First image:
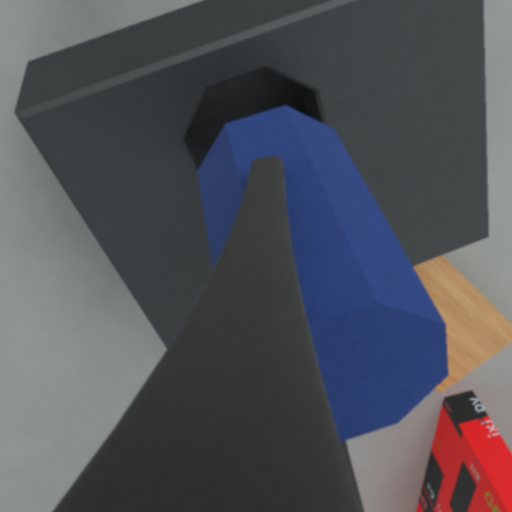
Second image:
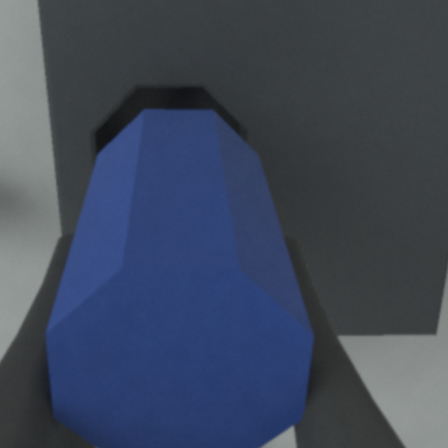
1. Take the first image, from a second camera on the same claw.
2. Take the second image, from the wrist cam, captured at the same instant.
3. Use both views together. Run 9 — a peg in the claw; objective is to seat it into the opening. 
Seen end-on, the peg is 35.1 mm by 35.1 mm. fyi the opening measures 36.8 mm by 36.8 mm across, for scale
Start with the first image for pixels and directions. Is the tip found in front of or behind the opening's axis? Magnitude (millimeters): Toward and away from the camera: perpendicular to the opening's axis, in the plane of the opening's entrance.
behind, 1.7 mm
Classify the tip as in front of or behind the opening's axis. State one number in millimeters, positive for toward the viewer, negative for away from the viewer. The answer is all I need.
-1.7
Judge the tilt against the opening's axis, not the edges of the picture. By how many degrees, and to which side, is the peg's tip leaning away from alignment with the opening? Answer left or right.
3 degrees, right
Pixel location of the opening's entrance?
(258, 139)
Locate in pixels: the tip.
(272, 173)
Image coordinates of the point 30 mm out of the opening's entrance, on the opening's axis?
(286, 203)
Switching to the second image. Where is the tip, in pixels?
(178, 185)
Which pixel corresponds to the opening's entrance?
(171, 162)
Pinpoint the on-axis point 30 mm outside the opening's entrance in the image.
(169, 213)
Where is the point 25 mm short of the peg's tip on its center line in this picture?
(178, 240)
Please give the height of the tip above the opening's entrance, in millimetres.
14.7 mm
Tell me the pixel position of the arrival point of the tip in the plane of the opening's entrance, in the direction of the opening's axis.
(178, 162)
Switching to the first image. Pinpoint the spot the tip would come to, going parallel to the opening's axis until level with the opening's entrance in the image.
(259, 144)
